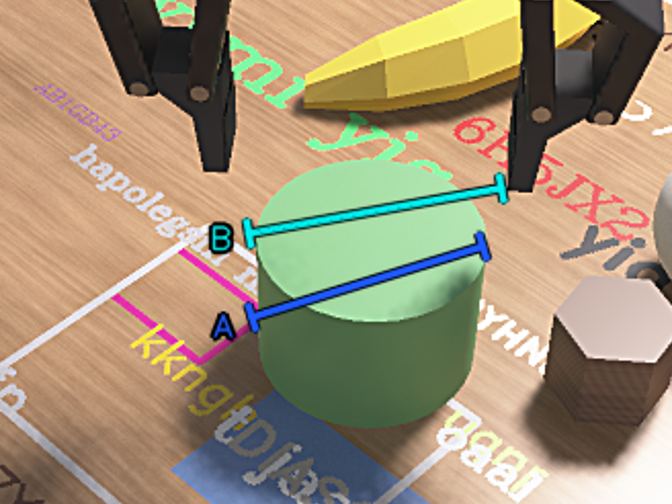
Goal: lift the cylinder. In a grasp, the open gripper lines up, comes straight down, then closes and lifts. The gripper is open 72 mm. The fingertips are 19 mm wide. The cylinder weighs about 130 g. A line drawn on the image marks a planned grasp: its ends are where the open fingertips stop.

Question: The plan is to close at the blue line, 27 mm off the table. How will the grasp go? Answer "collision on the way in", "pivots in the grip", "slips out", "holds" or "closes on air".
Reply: holds
